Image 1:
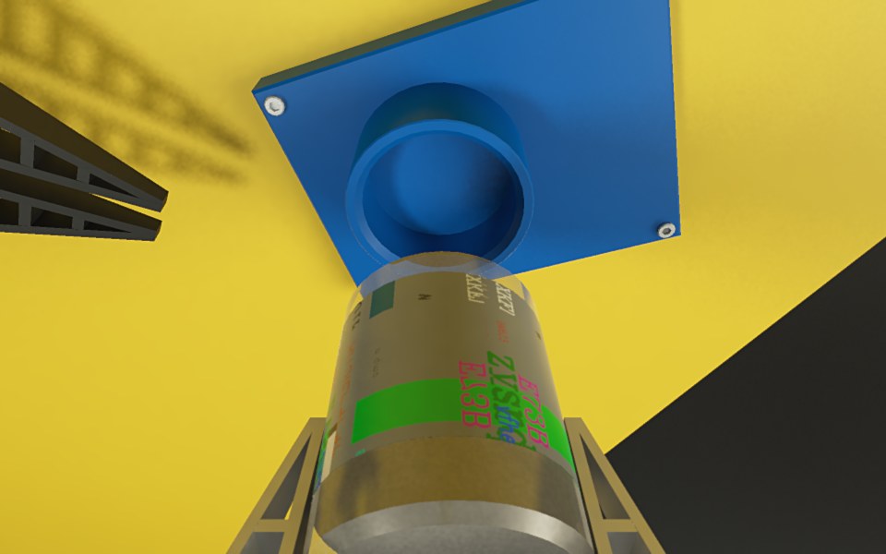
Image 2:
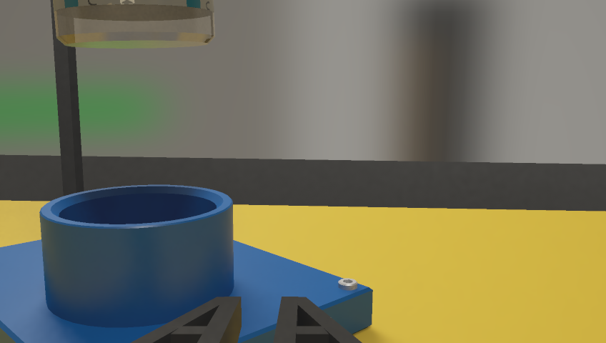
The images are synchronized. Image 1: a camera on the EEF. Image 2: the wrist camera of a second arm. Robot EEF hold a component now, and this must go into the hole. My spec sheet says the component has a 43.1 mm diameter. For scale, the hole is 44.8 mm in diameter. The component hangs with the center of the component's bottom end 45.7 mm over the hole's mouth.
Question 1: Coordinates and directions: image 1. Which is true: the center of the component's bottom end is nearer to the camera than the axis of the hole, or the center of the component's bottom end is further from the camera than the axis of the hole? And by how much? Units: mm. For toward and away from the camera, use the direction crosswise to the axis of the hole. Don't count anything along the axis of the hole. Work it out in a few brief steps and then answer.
Image 1: leading end at [441, 324], hole at [439, 210]
Image 2: leading end at [138, 44], hole at [140, 202]
Let g be the gap along the axis, d the offset away from image 1's camera, and s the offset to the right in image 1
s ≈ 1.0 mm
In image 1 it looks 25.6 mm out along the axis: 0.53 g + 0.85 d = 25.6
In image 2 it looks 44.8 mm out along the axis: 0.98 g + 0.04 d + 0.22 s = 44.8
Solving: g = 45.4 mm, d = 1.8 mm
Final answer: further, 1.8 mm
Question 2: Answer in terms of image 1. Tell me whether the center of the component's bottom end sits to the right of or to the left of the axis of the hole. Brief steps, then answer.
Leading end at [441, 324], hole at [439, 210]
Gap along the axis ≈ 45.7 mm
Pushed straight in, it lands at [442, 215]
Its miss has a component of 3.3 px to the right
Scale that way ≈ 3.46 px/mm
Offset = 3.3 / 3.46 = 1.0 mm
Final answer: right
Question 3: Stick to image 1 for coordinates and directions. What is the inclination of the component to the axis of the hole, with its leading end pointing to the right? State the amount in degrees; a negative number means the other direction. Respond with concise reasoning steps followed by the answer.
Leading end at [441, 324]
50 mm back along its center line: [447, 543]
If it were straight, that would be at [438, 547]
The difference has a component of 9.4 px to the right
At about 6.44 px/mm, that's 9.4 / 6.44 = 1.5 mm
Its tail end leans asin(1.5 / 50) = 2° that way, so its leading end points to the left
Final answer: -2
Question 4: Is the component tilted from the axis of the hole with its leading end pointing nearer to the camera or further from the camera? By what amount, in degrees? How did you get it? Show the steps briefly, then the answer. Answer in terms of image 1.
Leading end at [441, 324]
50 mm back along its center line: [447, 543]
If it were straight, that would be at [438, 547]
The difference has a component of 3.6 px nearer to the camera
At about 3.02 px/mm, that's 3.6 / 3.02 = 1.2 mm
Its tail end leans asin(1.2 / 50) = 1° that way, so its leading end points further from the camera
Final answer: further, 1°
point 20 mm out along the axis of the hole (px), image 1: [438, 251]
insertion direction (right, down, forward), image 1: [0.00, -0.64, 0.77]
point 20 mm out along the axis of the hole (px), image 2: [137, 135]
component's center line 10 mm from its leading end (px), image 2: [136, 8]
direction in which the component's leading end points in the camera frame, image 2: [0.02, 0.99, 0.16]
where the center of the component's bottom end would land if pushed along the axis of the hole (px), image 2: [145, 201]
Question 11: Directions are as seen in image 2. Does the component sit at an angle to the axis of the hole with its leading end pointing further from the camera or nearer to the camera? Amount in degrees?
nearer, 1°
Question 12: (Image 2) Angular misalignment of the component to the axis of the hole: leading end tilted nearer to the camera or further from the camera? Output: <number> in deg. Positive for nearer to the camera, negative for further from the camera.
1
